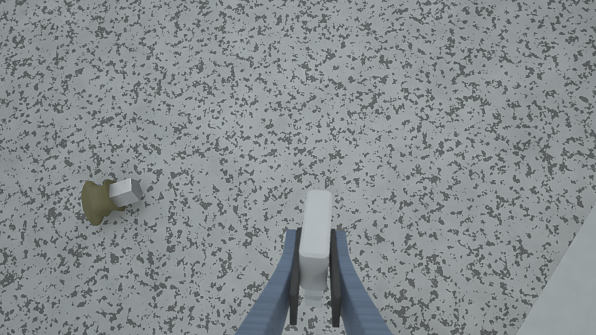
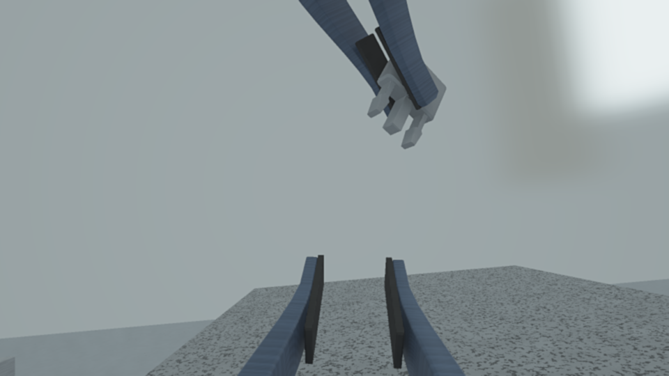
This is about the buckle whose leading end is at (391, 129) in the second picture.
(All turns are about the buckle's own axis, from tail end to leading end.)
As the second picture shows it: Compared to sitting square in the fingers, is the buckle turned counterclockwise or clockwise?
counterclockwise

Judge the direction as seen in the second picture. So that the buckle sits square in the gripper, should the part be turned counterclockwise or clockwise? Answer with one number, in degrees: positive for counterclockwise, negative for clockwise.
-4

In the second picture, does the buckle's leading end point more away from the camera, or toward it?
toward
